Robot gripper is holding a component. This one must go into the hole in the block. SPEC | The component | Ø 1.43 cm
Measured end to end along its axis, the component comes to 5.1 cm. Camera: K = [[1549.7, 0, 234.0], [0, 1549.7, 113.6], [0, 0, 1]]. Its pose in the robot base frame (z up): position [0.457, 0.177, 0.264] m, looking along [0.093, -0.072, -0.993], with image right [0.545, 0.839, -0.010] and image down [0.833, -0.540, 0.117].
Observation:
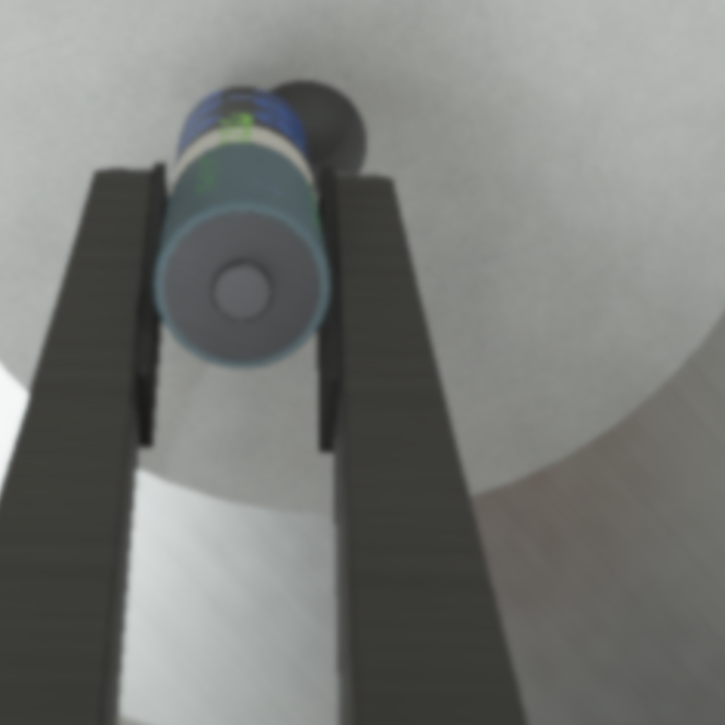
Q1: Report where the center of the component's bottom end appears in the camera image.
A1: (241, 147)
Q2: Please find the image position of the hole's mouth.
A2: (303, 143)
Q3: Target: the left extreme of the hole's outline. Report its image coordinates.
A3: (239, 143)
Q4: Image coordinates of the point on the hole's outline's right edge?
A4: (367, 143)
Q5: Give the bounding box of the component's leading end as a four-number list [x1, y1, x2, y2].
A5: [178, 85, 304, 208]
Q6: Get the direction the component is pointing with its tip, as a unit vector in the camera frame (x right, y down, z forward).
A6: [0.00, -0.21, 0.98]
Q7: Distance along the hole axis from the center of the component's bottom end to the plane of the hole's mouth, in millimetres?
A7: Can't tell exactly when looking along the axis: about 0 to 17 mm. A side view would settle it.
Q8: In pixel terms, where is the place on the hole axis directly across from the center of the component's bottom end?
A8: (305, 153)
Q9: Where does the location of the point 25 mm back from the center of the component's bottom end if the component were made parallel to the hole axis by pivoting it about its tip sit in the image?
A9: (240, 183)
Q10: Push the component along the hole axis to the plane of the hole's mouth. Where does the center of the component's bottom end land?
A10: (242, 138)
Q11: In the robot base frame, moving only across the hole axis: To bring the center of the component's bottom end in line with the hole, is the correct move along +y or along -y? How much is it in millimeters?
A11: 6 mm +y
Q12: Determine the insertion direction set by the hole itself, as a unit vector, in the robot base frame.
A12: [0.00, 0.00, -1.00]
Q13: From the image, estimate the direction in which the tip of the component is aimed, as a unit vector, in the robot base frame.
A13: [-0.08, 0.04, -1.00]
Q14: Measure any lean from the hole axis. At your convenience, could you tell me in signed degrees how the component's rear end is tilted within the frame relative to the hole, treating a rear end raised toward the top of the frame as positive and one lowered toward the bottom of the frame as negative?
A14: -5°
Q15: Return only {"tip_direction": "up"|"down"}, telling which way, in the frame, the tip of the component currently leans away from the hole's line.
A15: {"tip_direction": "up"}
